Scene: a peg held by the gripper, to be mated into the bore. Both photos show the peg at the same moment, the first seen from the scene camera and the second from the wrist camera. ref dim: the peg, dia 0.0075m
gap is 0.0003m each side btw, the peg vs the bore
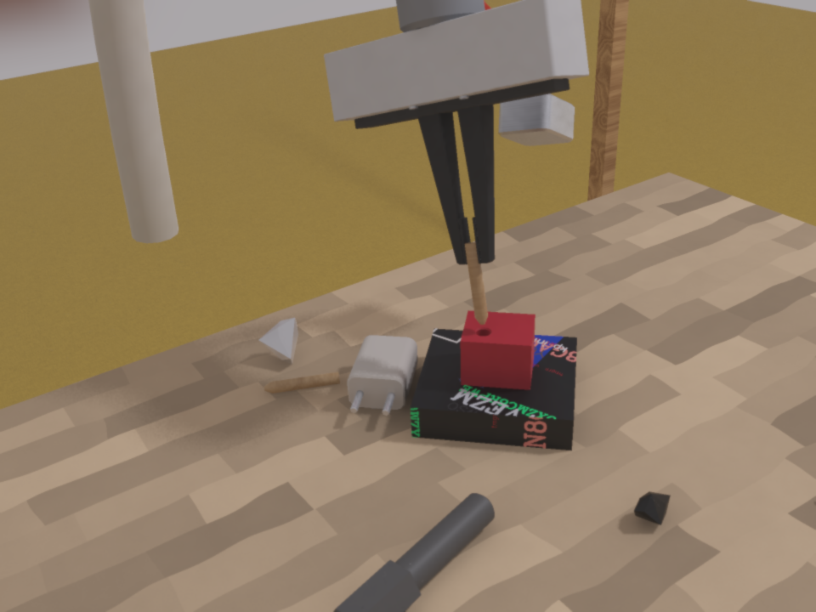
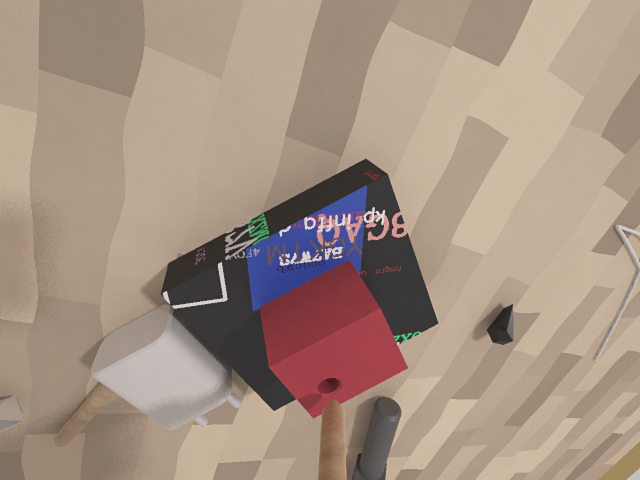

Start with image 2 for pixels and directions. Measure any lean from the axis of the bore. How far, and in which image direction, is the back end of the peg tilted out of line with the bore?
14° to the left
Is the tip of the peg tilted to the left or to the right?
The tip is tilted to the right.
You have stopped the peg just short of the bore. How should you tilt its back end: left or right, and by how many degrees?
Right, 14°
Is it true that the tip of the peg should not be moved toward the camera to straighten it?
No
